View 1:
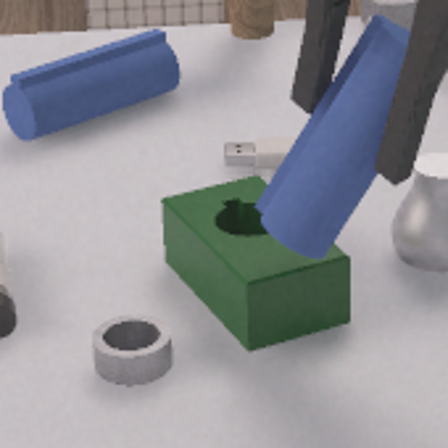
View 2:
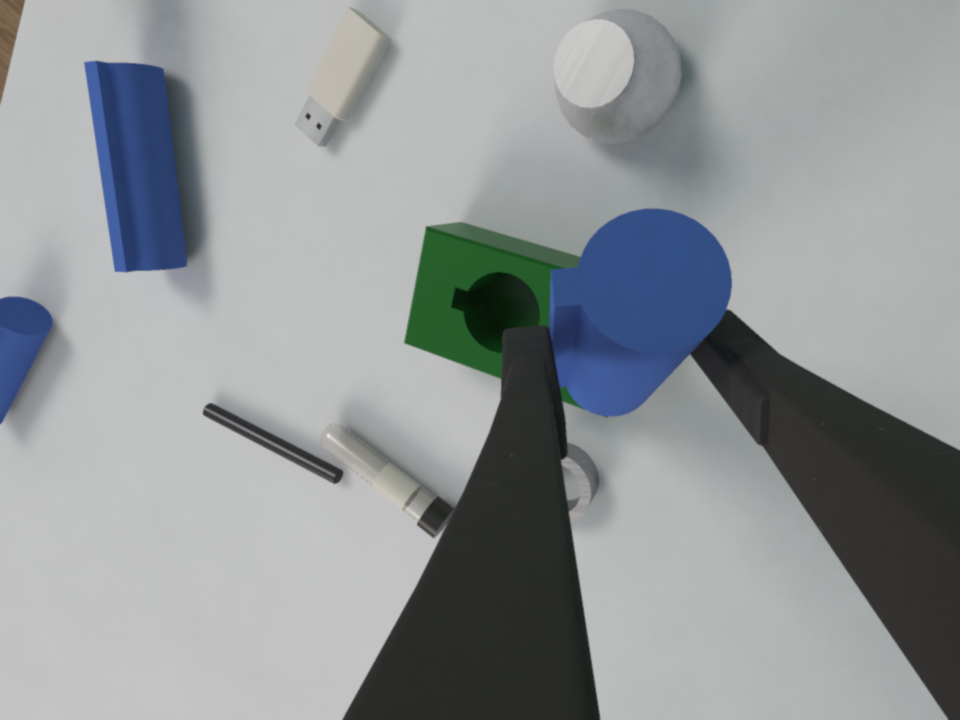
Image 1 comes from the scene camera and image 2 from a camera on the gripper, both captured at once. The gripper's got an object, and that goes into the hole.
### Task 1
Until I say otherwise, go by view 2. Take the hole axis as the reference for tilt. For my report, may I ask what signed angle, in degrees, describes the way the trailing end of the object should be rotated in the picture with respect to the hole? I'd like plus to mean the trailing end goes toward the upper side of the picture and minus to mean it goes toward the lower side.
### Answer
-27°
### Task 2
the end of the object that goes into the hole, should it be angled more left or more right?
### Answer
right
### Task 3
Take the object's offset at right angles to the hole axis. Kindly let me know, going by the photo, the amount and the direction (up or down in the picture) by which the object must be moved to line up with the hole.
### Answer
Up, 11 mm
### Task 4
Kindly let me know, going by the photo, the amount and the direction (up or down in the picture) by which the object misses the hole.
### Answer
Down, 11 mm
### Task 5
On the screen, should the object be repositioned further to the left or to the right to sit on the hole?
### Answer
It should be repositioned further to the left.
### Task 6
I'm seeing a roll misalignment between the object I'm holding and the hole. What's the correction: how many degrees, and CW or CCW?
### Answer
24° CW
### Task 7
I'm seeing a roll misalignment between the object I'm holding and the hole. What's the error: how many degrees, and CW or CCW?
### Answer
24° CCW
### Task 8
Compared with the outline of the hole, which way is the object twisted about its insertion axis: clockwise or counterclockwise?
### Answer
It's twisted counterclockwise.
